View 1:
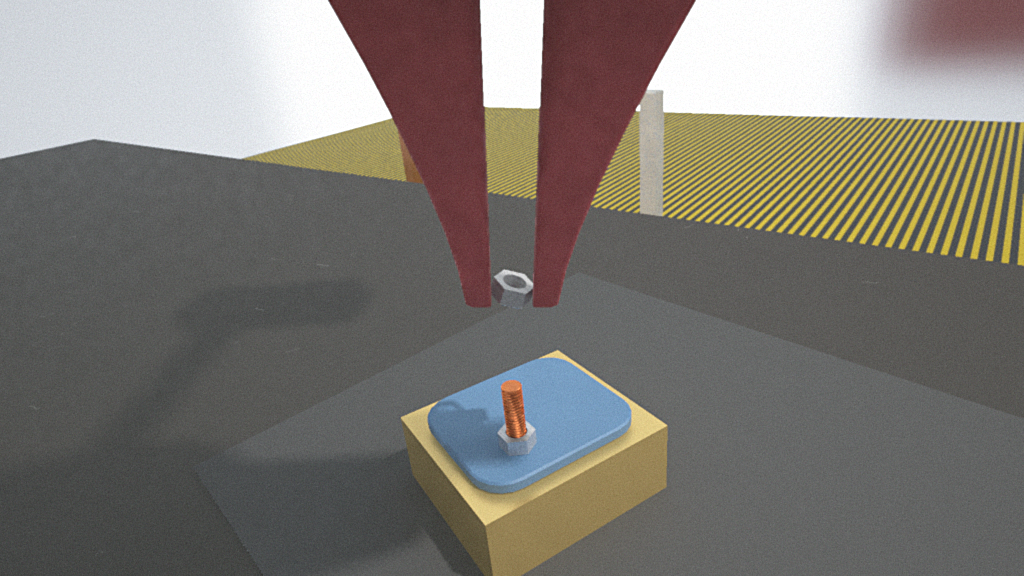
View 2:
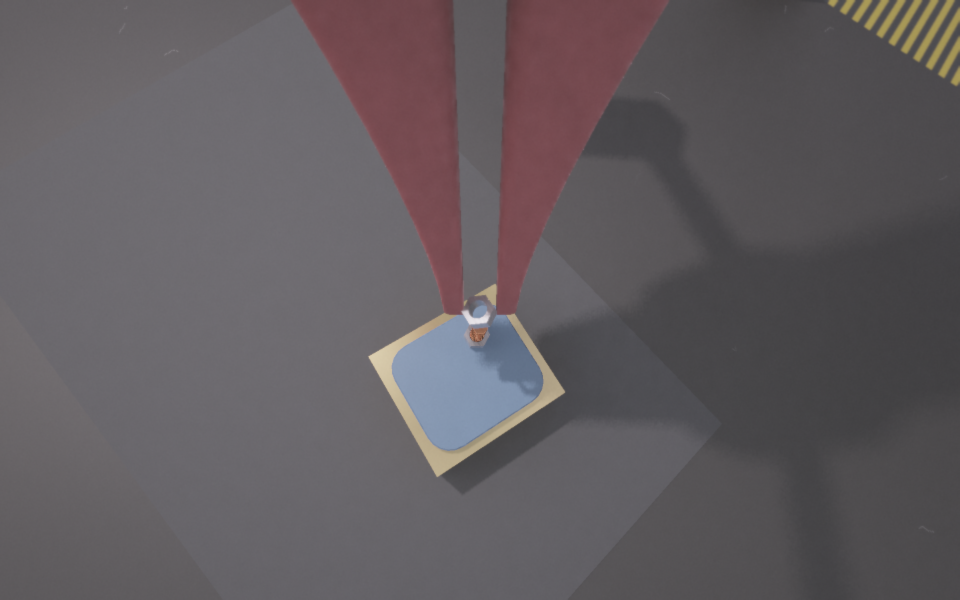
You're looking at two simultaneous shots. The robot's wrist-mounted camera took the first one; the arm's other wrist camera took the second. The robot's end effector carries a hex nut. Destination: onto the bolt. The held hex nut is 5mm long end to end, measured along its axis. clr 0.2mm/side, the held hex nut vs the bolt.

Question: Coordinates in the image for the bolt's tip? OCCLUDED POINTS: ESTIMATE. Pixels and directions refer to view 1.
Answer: x=511, y=385

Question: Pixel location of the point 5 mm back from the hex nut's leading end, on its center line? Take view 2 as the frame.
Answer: x=477, y=309

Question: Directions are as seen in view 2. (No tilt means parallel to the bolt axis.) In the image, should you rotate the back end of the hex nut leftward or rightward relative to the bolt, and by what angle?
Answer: Rightward, 21°

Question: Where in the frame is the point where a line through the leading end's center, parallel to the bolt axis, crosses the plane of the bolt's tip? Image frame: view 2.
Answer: x=475, y=330

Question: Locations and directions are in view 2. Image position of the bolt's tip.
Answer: x=480, y=326

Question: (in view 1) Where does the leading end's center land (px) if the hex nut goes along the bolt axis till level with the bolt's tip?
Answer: x=518, y=381

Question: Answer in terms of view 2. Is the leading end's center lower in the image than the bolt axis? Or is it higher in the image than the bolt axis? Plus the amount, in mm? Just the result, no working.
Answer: lower, 2 mm

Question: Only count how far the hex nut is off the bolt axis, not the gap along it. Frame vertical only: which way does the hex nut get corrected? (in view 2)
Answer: Toward the top

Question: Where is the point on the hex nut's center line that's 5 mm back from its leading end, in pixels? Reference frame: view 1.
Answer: x=514, y=281

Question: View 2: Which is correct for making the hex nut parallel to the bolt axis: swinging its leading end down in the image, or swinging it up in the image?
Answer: up

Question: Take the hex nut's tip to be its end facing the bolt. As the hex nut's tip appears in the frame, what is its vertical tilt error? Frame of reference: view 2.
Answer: Tip tilted down

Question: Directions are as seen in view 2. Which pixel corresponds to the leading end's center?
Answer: x=481, y=314

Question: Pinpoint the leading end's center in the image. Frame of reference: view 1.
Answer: x=509, y=297

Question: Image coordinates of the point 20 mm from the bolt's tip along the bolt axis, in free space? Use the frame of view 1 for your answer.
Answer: x=504, y=323

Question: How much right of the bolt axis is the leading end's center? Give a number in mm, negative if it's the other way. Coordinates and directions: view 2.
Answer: -2

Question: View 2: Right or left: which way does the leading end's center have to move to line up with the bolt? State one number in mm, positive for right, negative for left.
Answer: 2

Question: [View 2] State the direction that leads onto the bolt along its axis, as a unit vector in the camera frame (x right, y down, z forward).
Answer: [-0.09, 0.26, 0.96]

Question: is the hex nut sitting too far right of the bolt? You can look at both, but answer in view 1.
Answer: yes
